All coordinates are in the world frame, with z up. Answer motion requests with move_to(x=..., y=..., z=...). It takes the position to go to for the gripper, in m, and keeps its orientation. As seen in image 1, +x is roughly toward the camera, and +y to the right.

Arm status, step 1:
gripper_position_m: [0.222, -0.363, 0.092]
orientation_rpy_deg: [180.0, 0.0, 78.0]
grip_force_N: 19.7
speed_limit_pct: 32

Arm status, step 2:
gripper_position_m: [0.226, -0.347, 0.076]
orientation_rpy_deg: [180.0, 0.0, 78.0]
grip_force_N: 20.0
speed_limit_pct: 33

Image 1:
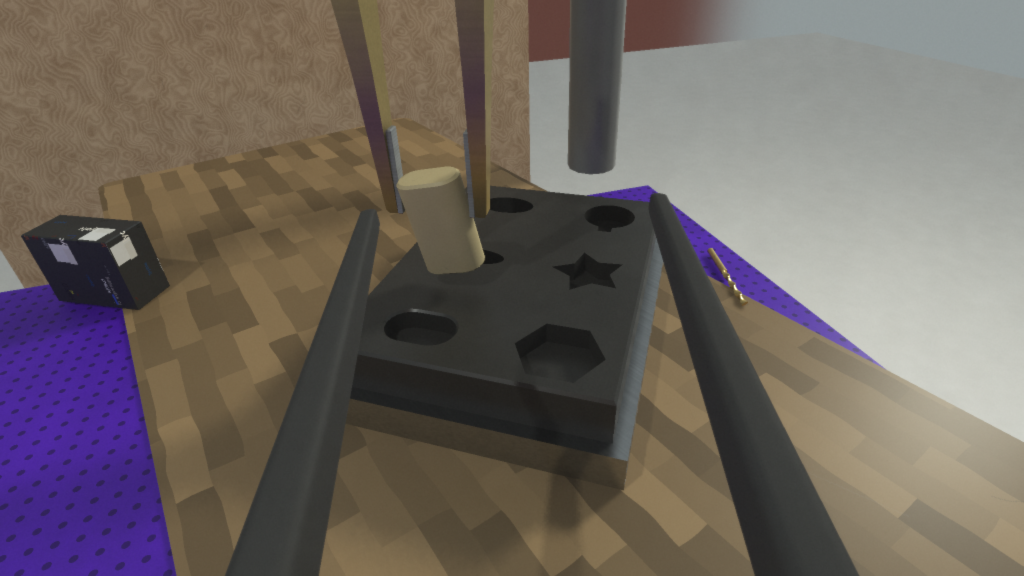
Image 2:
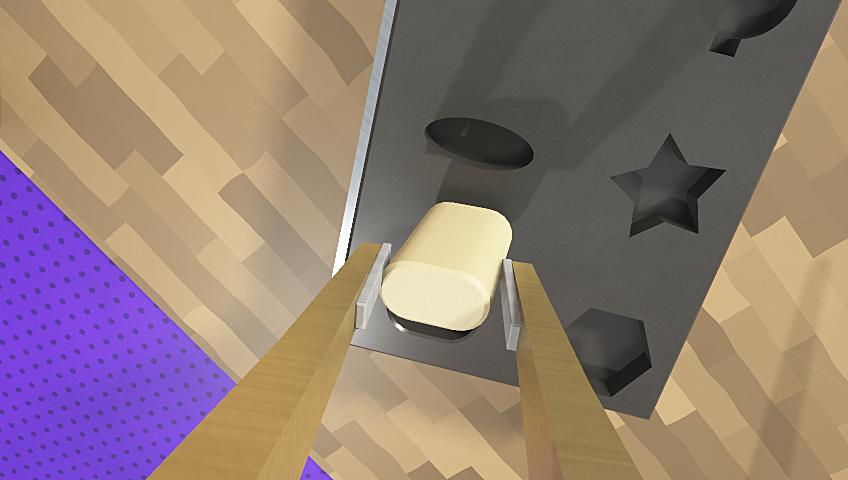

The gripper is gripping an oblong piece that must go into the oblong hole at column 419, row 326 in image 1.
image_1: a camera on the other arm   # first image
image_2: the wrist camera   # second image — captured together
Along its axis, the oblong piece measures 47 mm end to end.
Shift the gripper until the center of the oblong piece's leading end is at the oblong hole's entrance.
move_to(x=0.260, y=-0.362, z=0.066)
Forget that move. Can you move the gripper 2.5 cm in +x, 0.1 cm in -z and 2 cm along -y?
move_to(x=0.251, y=-0.367, z=0.075)
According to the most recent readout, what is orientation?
[180.0, 0.0, 78.0]
